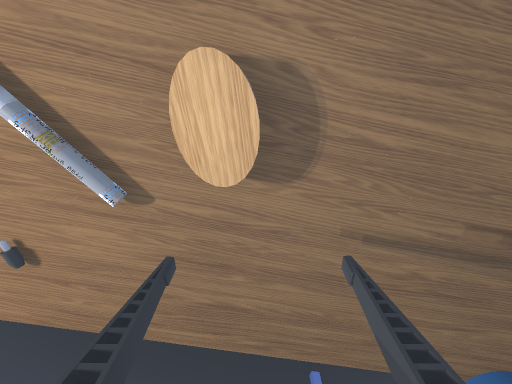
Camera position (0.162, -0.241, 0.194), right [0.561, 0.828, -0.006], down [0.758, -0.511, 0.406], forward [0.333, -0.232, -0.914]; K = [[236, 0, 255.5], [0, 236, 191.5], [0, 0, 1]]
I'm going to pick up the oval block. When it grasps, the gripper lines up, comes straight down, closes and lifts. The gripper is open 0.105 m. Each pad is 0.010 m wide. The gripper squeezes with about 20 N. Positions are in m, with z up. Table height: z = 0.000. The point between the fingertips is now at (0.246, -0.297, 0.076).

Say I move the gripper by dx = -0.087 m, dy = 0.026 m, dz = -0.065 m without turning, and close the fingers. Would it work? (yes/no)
yes

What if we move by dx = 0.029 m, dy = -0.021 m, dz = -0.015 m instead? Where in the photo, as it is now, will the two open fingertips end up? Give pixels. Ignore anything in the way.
(187, 286) and (326, 286)

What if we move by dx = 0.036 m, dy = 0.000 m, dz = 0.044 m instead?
(195, 368) and (402, 368)

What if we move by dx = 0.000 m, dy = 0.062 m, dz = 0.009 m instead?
(256, 222) and (453, 221)

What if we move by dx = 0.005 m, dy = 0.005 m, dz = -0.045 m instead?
(201, 226) and (331, 225)

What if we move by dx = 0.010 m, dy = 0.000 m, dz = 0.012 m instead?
(180, 287) and (356, 287)

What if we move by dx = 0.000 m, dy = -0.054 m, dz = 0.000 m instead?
(116, 297) and (269, 297)

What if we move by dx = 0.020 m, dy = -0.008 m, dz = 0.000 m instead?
(186, 287) and (344, 287)

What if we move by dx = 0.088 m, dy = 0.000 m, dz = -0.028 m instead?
(254, 307) and (376, 307)
